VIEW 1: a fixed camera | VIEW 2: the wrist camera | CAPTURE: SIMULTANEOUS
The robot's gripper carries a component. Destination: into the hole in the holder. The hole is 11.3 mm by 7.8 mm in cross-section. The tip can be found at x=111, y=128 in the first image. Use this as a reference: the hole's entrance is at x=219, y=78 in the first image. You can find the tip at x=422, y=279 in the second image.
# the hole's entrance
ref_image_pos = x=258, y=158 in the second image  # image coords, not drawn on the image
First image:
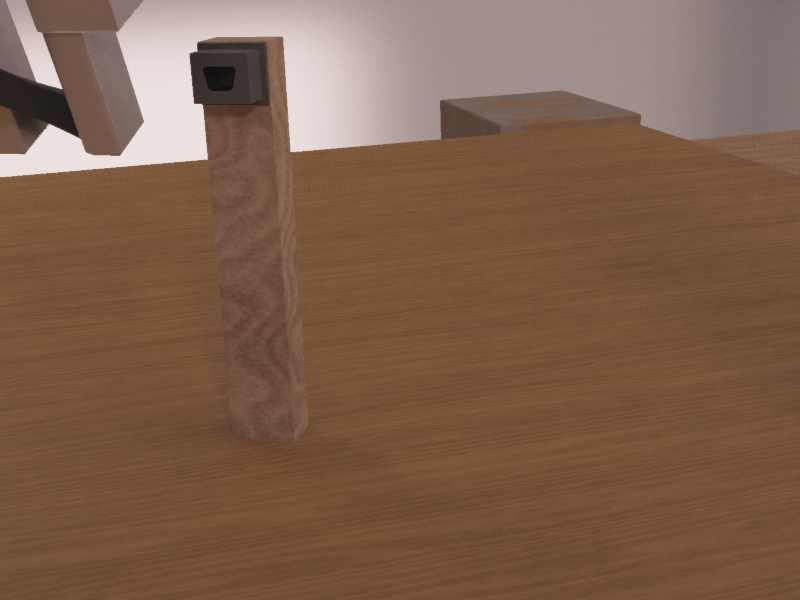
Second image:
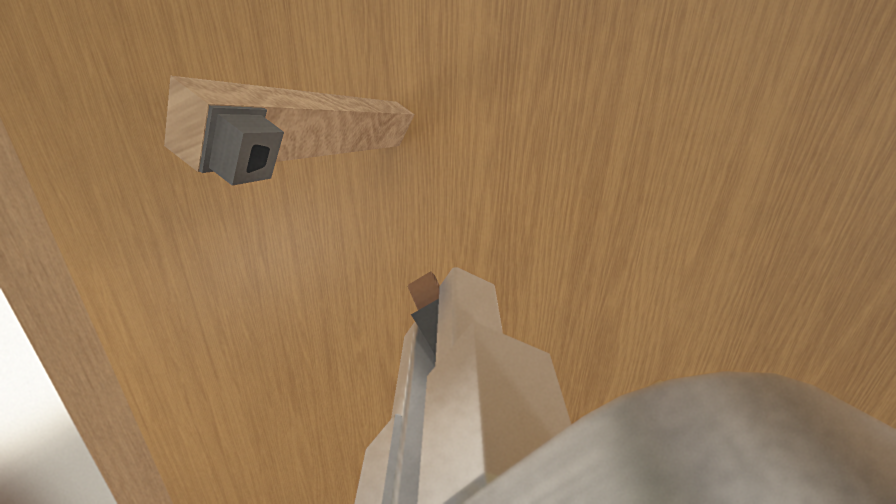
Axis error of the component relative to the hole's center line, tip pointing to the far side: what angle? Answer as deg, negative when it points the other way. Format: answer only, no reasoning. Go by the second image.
+12
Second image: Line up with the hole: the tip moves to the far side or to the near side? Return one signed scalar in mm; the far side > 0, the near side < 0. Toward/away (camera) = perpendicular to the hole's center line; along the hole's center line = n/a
-4.3
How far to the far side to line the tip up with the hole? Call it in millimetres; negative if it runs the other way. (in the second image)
-4.3
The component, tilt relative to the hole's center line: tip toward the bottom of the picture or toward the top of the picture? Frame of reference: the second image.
Up
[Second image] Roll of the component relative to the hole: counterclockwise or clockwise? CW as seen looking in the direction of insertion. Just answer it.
Clockwise
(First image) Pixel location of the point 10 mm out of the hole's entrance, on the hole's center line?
x=207, y=82
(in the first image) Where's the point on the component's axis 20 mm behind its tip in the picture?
x=55, y=107
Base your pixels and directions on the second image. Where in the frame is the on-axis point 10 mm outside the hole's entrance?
x=280, y=174
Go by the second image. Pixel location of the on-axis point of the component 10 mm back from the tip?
x=434, y=305
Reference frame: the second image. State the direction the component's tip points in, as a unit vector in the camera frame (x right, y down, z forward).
[-0.42, -0.85, 0.32]
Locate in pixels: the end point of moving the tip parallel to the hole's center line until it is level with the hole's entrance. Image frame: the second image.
x=267, y=161
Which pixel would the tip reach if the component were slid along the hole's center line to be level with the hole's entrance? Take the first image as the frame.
x=215, y=91
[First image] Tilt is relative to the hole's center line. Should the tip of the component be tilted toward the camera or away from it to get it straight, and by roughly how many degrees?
Away from the camera, 8°
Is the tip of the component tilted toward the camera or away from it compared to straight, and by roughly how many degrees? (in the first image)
Toward the camera, 8°
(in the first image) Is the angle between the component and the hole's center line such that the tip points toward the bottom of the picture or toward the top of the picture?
Down
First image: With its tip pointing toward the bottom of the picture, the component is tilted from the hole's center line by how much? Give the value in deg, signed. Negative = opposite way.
+28
